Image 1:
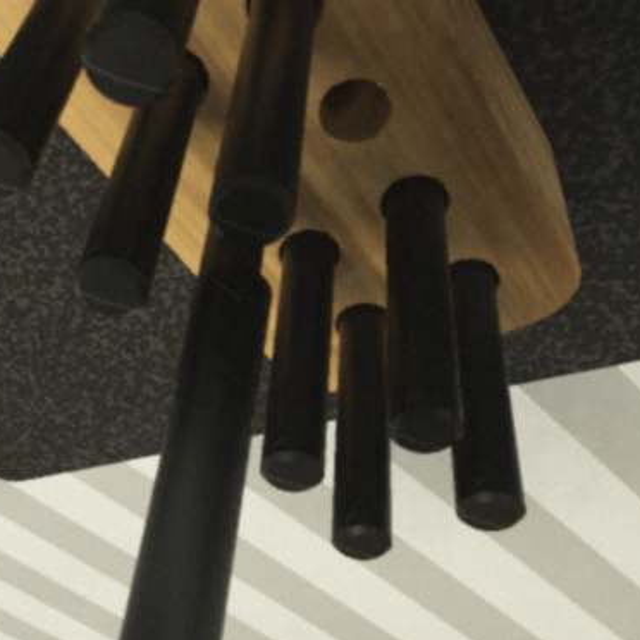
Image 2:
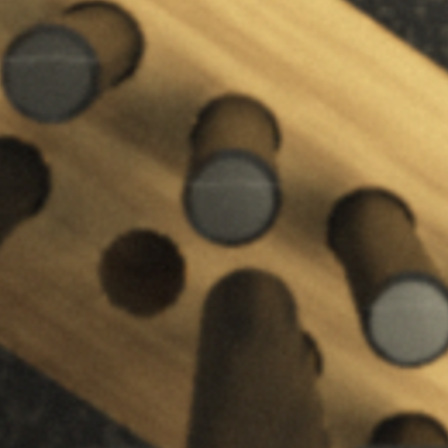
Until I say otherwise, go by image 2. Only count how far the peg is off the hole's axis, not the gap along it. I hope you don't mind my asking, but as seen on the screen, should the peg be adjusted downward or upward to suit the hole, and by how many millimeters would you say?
Downward, 4 mm

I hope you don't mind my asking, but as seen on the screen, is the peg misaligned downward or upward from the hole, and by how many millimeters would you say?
Upward, 4 mm

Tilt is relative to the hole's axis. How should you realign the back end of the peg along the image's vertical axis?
Tilt it down

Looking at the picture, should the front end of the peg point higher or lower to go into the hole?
higher

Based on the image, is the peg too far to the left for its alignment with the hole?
No

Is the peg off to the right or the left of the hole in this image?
The right
